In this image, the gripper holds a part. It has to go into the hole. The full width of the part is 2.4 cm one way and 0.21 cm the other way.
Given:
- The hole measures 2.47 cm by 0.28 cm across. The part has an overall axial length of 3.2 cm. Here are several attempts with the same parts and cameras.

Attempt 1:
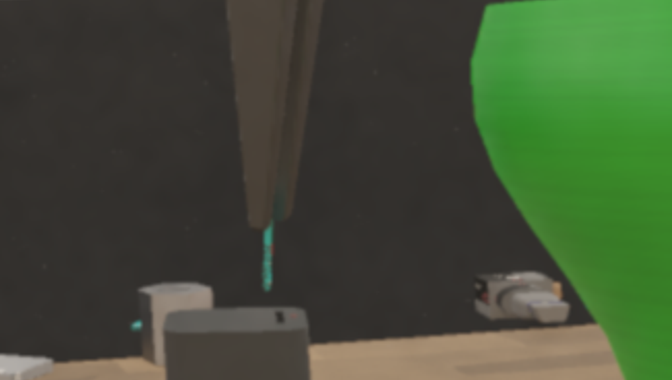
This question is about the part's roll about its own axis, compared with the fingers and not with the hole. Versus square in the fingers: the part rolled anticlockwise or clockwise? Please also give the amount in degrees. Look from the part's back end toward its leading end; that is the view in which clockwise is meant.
anticlockwise, 20 deg
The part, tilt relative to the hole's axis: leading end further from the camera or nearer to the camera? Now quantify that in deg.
further, 8 deg
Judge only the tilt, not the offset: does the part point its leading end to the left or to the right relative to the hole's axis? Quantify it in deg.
left, 5 deg
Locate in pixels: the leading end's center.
(267, 280)
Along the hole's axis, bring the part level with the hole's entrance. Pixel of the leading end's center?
(269, 317)

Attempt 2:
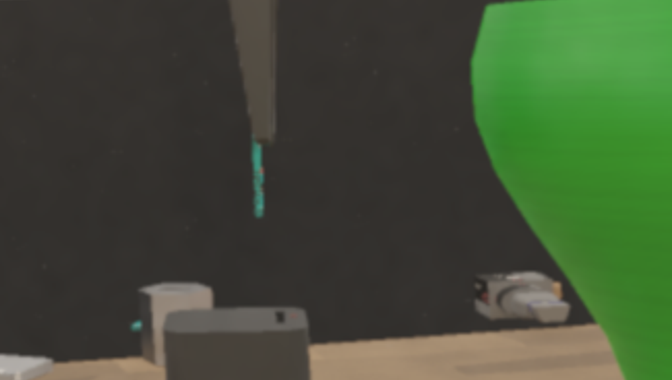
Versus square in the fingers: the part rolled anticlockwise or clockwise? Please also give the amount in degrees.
anticlockwise, 2 deg
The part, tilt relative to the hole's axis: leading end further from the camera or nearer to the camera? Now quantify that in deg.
further, 10 deg
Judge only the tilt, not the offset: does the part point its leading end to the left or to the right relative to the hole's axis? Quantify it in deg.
left, 1 deg
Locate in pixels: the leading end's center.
(259, 206)
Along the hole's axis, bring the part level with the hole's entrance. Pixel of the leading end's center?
(266, 318)

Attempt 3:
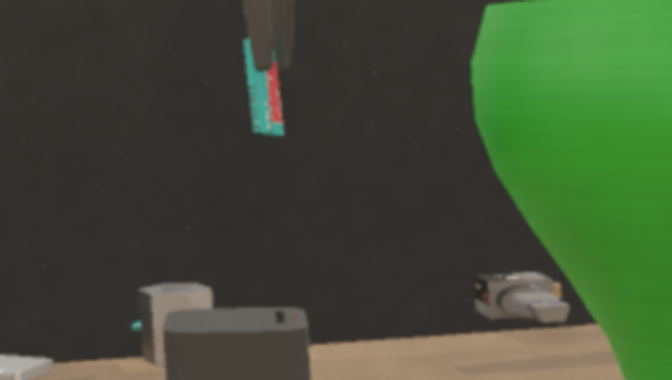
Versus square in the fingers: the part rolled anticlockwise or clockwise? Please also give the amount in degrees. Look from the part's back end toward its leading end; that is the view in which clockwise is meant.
clockwise, 4 deg
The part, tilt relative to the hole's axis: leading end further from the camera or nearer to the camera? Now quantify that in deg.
nearer, 8 deg
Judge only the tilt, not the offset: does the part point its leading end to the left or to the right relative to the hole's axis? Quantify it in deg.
right, 2 deg
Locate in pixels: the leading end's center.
(268, 134)
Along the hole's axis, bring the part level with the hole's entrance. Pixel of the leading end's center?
(280, 319)

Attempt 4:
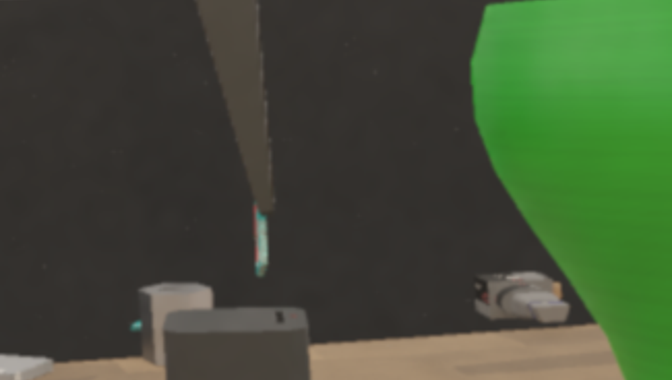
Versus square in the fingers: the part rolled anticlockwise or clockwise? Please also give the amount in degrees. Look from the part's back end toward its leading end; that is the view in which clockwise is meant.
anticlockwise, 5 deg
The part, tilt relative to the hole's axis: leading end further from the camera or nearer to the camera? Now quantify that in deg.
nearer, 19 deg
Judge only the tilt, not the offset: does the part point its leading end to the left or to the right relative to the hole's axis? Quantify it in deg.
left, 1 deg
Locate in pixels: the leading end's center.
(262, 270)
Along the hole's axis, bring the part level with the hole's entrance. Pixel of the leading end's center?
(264, 310)

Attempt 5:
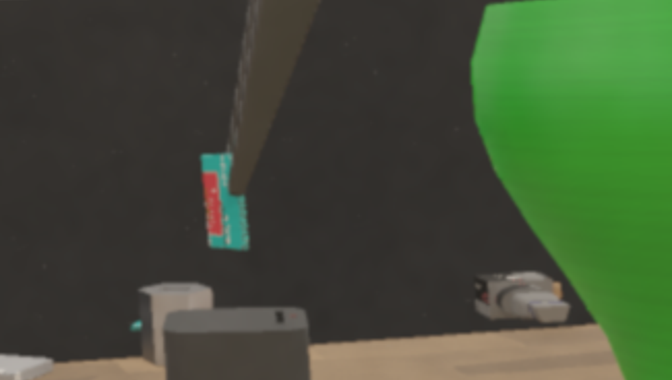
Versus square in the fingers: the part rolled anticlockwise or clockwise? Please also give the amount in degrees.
anticlockwise, 25 deg
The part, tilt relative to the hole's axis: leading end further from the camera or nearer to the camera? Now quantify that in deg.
nearer, 3 deg
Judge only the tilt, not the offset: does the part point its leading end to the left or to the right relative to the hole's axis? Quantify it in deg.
right, 1 deg
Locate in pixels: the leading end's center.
(228, 247)
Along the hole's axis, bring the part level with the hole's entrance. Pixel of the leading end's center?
(233, 323)
